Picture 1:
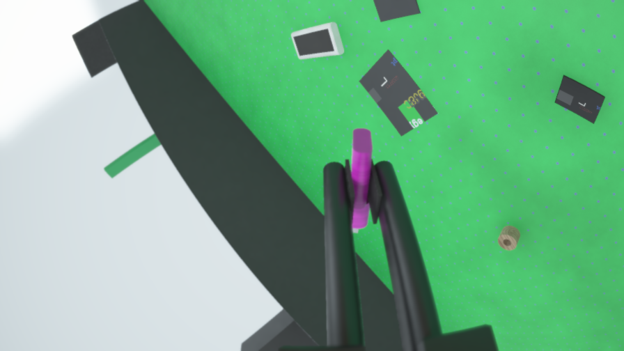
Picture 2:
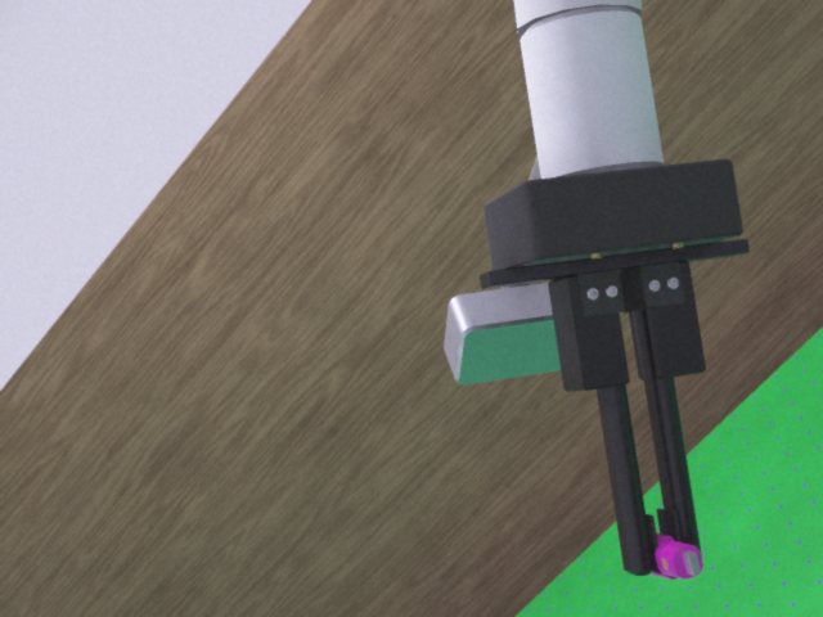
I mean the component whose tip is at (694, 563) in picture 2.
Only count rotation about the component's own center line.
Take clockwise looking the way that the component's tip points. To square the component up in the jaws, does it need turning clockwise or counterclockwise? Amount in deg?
counterclockwise, 6 deg
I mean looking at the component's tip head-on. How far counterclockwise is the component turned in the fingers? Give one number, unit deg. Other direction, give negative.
6
